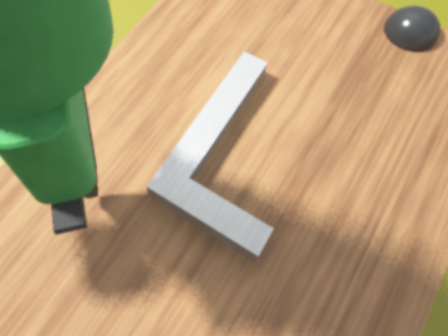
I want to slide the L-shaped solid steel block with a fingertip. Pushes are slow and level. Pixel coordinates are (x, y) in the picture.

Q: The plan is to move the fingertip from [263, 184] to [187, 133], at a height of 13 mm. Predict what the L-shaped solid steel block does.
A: It slides along with almost no turn.
